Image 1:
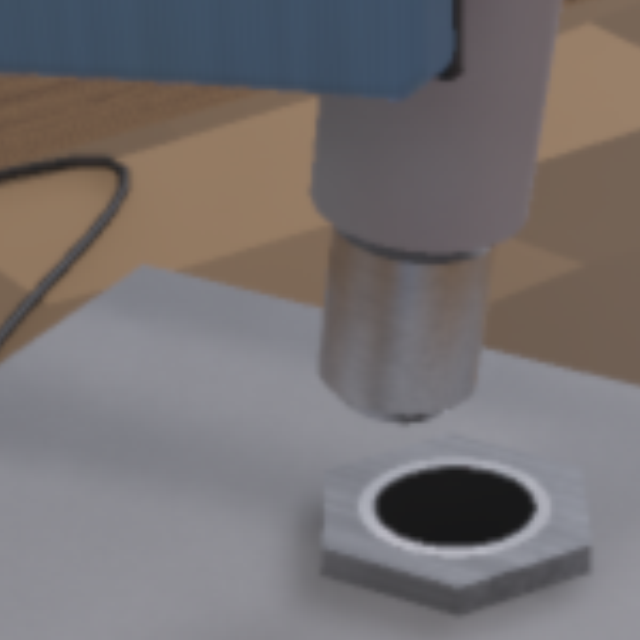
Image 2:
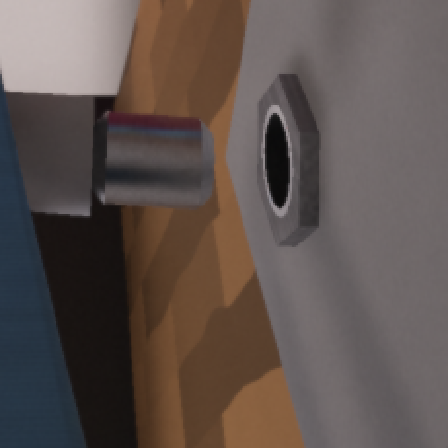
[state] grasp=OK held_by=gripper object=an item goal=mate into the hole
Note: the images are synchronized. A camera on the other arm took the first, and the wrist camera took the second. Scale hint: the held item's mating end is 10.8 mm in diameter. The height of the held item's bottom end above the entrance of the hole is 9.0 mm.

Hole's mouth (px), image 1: (454, 506)
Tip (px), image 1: (394, 394)
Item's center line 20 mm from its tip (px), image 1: (430, 110)
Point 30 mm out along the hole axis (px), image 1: (464, 83)
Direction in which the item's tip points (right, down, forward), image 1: [-0.07, 0.72, 0.68]
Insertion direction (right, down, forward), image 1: [0.03, 0.76, 0.65]
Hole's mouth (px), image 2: (277, 160)
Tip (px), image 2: (210, 164)
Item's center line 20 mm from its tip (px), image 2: (42, 152)
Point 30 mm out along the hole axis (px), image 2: (31, 158)
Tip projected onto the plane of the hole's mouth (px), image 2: (287, 165)
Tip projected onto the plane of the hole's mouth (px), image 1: (393, 510)
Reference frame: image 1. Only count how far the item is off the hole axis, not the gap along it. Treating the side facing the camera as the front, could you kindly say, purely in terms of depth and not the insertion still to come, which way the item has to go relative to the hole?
Toward the back
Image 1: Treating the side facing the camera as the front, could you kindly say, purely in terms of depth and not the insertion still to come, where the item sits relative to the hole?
In front of it
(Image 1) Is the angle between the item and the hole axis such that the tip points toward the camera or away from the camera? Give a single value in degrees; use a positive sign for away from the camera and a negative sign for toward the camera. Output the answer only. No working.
2
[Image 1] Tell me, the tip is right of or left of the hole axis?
Left
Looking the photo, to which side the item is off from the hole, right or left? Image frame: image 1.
Left
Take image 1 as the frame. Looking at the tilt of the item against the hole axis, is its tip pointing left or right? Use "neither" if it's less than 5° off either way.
Left
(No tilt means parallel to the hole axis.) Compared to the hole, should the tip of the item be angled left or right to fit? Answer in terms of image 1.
Right.
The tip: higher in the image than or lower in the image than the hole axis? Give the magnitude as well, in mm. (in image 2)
Lower, 0.5 mm
